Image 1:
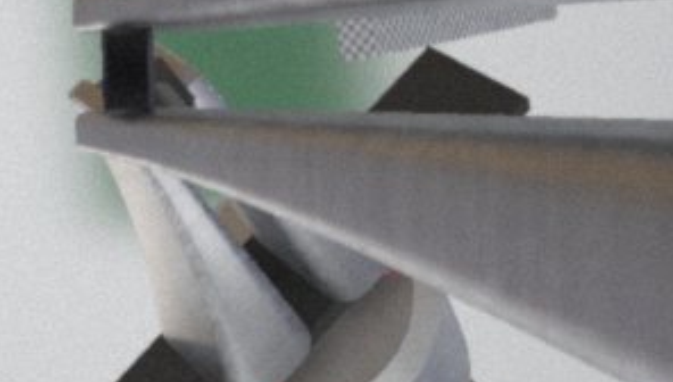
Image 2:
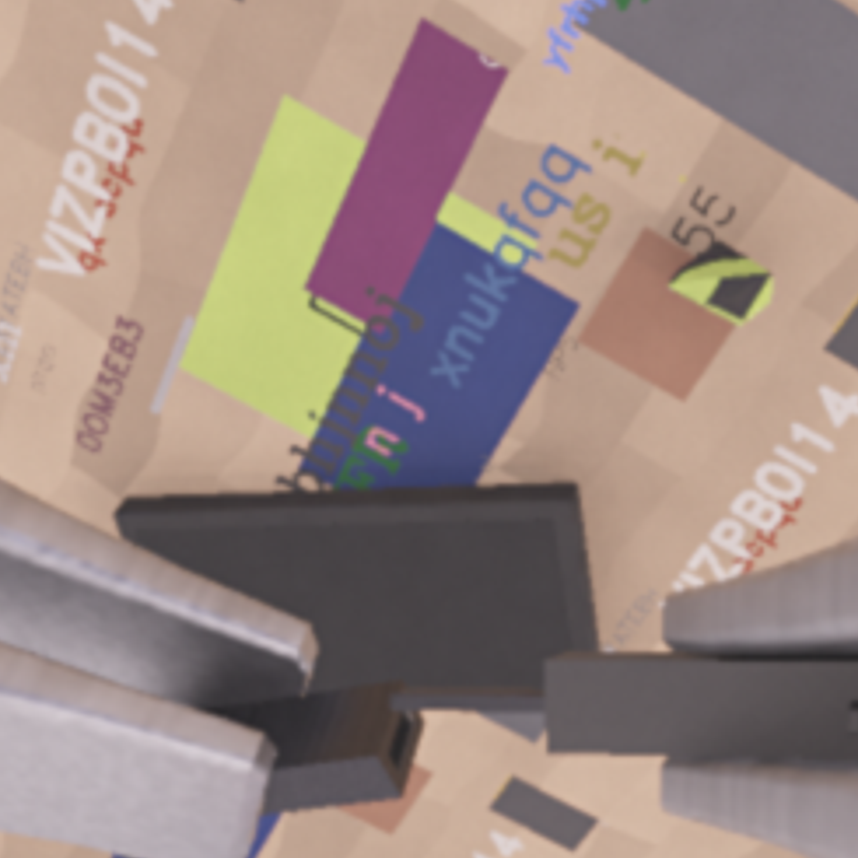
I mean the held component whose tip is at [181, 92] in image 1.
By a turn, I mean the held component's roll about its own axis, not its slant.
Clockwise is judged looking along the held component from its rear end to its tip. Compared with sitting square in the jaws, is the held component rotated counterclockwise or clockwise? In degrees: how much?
7° counterclockwise
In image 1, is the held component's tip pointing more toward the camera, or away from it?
toward
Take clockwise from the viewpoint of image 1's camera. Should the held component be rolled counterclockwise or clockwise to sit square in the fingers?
counterclockwise
